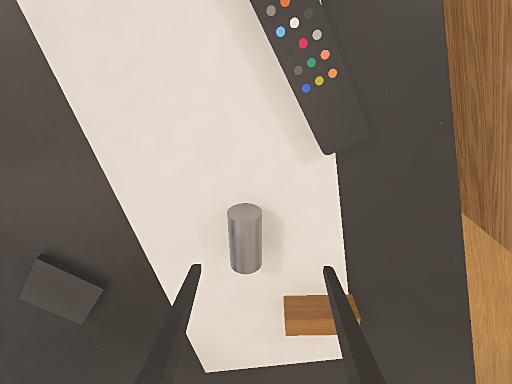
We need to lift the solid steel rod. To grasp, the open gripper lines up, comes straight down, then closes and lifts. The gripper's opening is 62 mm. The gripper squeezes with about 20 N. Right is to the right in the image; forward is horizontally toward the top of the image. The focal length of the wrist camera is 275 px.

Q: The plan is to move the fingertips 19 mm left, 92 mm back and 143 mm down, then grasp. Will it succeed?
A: Yes
